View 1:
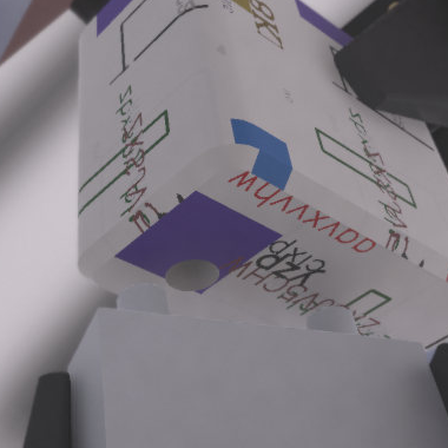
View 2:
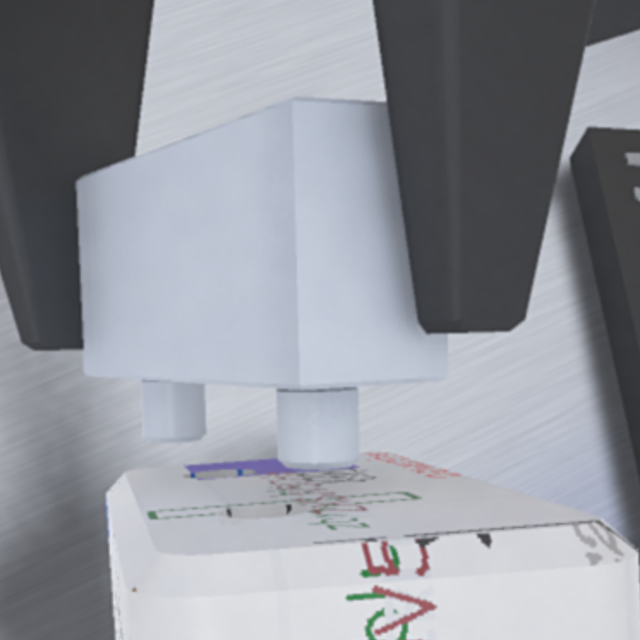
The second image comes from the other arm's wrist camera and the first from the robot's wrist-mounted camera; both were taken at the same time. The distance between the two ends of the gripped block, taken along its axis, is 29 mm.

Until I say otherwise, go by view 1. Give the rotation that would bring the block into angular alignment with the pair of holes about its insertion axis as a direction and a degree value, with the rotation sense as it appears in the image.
clockwise 20 deg

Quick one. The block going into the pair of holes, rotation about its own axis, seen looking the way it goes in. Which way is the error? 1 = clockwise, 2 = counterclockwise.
2

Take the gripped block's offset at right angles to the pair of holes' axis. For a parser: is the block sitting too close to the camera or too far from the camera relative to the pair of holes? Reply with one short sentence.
It is too close to the camera.

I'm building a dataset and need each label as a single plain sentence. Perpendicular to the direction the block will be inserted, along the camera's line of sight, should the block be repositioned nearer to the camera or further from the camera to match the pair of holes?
It should be repositioned further from the camera.

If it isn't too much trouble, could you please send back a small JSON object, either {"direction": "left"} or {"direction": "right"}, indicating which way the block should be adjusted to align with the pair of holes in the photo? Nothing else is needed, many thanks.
{"direction": "right"}

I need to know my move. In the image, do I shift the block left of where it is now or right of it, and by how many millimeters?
Right of it, 3.6 mm

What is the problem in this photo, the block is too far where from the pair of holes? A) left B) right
A

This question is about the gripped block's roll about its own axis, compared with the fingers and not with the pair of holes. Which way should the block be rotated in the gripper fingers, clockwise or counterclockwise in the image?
Counterclockwise

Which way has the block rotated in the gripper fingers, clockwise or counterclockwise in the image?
Clockwise

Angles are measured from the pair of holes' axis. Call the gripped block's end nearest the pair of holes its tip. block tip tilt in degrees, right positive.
-2

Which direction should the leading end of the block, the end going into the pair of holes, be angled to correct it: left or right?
right

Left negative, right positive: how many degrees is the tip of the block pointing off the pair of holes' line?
-2°
